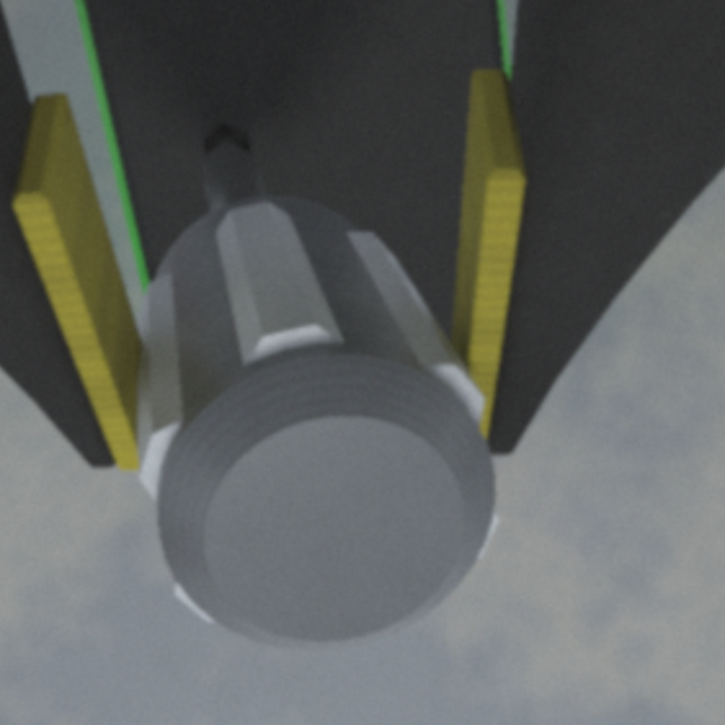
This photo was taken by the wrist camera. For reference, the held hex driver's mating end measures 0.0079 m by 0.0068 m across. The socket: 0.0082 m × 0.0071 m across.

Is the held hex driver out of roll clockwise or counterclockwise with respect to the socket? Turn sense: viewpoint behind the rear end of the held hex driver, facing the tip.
clockwise
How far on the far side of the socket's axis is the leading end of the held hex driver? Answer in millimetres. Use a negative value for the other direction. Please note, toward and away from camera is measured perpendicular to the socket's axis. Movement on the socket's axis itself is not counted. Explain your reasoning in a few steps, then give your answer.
Tip at [227, 165], socket at [227, 148]
Gap along the axis ≈ 9.1 mm
Pushed straight in, it lands at [227, 148]
Its miss has a component of 0.4 px to the far side
Scale that way ≈ 5.96 px/mm
Offset = 0.4 / 5.96 = 0.1 mm
So: 0.1
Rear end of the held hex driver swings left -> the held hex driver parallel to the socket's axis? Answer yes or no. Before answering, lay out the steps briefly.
Tip at [227, 165]
50 mm back along its center line: [257, 267]
If it were straight, that would be at [224, 299]
The difference has a component of 32.6 px right
At about 9.04 px/mm, that's 32.6 / 9.04 = 3.6 mm
Its rear end leans asin(3.6 / 50) = 4° that way, so its tip points left
So: yes
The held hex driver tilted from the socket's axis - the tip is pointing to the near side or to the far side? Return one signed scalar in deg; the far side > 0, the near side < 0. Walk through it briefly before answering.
If it were straight, the held hex driver would be seen about 18° from end-on
It's seen about 14° from end-on
Its rear end leans 18 - 14 = 4° to the near side, so its tip points to the far side
So: 4
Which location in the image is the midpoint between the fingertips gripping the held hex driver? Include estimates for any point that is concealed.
[300, 415]
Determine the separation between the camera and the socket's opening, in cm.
18.6 cm
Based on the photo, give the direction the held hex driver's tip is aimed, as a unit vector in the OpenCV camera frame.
[-0.13, -0.58, 0.80]
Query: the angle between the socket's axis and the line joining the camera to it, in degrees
17 degrees
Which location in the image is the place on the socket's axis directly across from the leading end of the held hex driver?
[226, 165]
